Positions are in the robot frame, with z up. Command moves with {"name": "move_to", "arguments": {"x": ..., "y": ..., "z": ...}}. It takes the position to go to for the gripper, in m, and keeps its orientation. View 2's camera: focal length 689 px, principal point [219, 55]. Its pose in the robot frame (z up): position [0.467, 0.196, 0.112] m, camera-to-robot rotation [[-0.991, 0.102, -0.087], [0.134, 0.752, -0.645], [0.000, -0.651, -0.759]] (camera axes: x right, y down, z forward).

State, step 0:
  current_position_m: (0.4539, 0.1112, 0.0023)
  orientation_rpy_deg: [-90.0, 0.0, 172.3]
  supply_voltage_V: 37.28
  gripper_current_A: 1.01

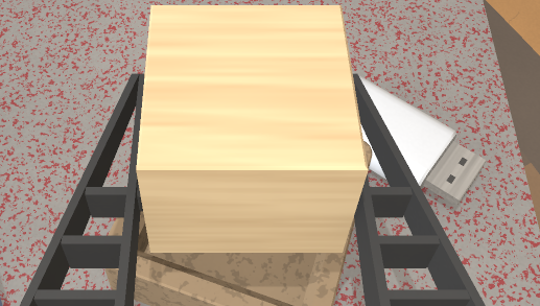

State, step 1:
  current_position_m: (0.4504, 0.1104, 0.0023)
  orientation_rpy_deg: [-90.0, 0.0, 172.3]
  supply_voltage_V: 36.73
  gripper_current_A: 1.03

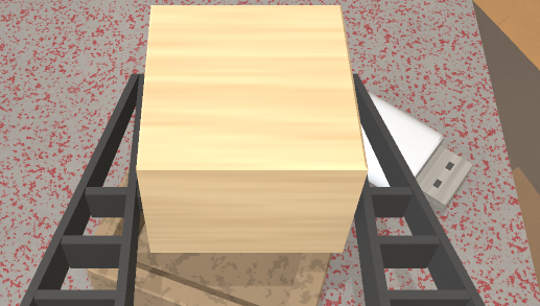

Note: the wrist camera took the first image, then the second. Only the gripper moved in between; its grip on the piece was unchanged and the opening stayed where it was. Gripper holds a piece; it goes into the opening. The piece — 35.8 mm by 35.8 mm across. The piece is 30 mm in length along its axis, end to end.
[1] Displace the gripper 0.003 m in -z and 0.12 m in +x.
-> {"name": "move_to", "arguments": {"x": 0.5704, "y": 0.1104, "z": -0.0007}}
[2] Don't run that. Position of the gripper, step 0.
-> (0.4539, 0.1112, 0.0023)
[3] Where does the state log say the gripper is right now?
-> (0.4504, 0.1104, 0.0023)
